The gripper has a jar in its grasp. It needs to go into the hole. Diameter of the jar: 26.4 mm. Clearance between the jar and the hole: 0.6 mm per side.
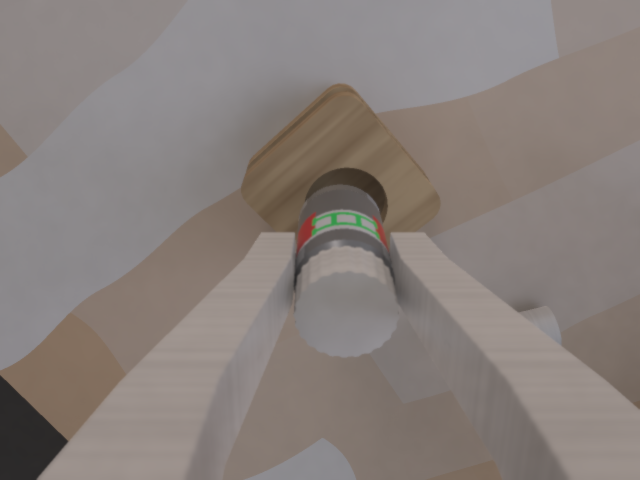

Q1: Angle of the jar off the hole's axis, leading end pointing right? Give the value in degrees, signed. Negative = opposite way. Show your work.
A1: Leading end at (339, 220)
50 mm back along its center line: (346, 309)
If it were straight, that would be at (351, 303)
The difference has a component of 5.9 px left
At about 4.15 px/mm, that's 5.9 / 4.15 = 1.4 mm
Its tail end leans asin(1.4 / 50) = 2° that way, so its leading end points right
=> +2
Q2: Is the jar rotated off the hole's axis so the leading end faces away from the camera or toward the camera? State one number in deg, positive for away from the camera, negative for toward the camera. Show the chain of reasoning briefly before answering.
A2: If it were straight, the jar would be seen about 24° from end-on
It's seen about 26° from end-on
Its tail end leans 26 - 24 = 2° away from the camera, so its leading end points toward the camera
=> -2
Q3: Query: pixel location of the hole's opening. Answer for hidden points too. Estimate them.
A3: (346, 207)
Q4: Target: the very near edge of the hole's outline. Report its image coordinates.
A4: (339, 168)
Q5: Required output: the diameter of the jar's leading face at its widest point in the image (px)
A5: 69 px
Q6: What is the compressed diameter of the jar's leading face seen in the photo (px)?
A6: 62 px
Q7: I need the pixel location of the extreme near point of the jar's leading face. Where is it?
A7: (334, 188)
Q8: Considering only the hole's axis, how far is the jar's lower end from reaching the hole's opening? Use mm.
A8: 3.9 mm
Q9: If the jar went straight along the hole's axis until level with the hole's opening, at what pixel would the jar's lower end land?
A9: (338, 215)
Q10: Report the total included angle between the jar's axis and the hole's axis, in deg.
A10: 2°
